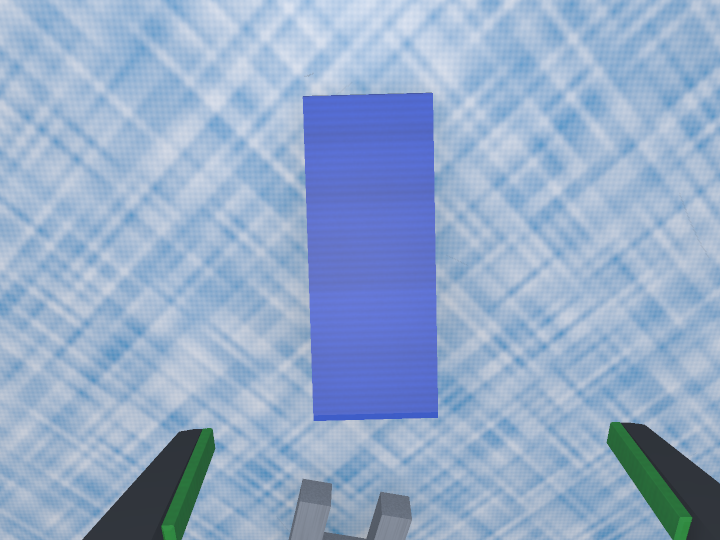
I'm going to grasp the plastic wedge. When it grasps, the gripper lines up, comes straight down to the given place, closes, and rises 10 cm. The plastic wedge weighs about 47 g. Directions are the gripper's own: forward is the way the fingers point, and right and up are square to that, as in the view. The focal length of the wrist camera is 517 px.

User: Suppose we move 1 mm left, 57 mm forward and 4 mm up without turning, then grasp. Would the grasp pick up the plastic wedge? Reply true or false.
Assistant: true

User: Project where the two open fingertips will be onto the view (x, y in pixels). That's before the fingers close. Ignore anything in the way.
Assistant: (260, 297) and (519, 293)

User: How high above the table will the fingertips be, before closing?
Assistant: 16 mm

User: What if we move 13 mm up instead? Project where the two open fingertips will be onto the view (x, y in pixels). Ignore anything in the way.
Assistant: (206, 379) and (618, 373)

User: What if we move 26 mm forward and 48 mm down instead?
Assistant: (258, 518) and (536, 514)

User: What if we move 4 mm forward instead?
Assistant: (220, 423) and (597, 417)

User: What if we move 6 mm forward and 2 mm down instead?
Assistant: (223, 423) and (592, 417)

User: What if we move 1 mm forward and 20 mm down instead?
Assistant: (226, 513) and (590, 507)

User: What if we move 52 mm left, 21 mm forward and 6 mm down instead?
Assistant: (16, 401) and (341, 396)
